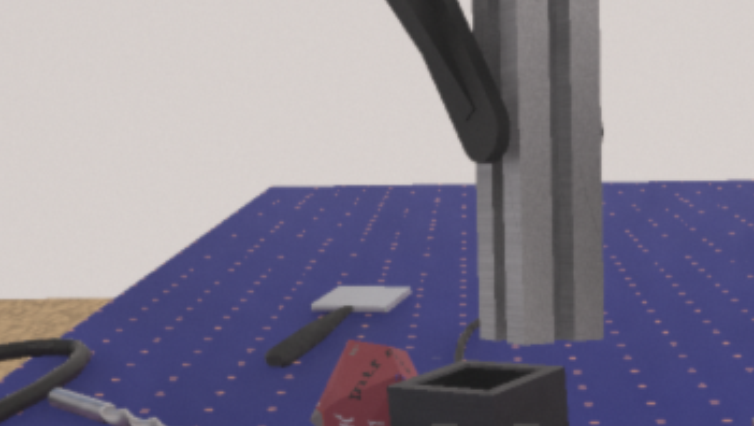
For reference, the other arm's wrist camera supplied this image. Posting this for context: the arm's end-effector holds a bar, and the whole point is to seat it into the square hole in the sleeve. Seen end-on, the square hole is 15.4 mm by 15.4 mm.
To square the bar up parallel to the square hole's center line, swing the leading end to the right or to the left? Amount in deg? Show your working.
Leading end at (541, 338)
50 mm back along its center line: (535, 29)
If it were straight, that would be at (519, 27)
The difference has a component of 16.6 px to the right
At about 6.28 px/mm, that's 16.6 / 6.28 = 2.6 mm
Its tail end leans asin(2.6 / 50) = 3° that way, so its leading end points to the left
Answer: 3° right
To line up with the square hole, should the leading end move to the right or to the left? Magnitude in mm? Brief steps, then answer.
Leading end at (541, 338), square hole at (476, 376)
Gap along the axis ≈ 6.7 mm
Pushed straight in, it lands at (543, 378)
Its miss has a component of 66.7 px to the right
Scale that way ≈ 5.93 px/mm
Offset = 66.7 / 5.93 = 11.2 mm
Answer: 11.2 mm left
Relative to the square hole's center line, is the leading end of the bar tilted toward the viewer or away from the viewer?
Toward
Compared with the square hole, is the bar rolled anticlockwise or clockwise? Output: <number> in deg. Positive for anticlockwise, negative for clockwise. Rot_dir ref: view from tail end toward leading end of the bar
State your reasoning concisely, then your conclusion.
Across its leading end, its midline runs from (501, 341) to (579, 335)
Matched to the square hole, that would run from (515, 343) to (565, 334)
So it's rolled about 27° clockwise
Answer: -27
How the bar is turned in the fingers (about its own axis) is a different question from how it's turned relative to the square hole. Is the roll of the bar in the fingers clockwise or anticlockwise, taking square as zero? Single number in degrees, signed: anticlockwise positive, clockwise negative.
-8
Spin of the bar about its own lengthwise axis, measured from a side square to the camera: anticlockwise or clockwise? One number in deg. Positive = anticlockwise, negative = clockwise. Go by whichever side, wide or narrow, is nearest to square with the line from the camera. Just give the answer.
30
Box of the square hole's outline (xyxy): [413, 364, 538, 389]
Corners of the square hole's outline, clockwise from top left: (413, 383), (467, 364), (538, 369), (487, 389)
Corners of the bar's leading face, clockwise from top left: (480, 338), (556, 332), (604, 339), (523, 345)
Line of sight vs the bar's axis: 85°
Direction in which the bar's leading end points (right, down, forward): [0.02, 0.99, 0.11]
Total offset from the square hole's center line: 12.6 mm
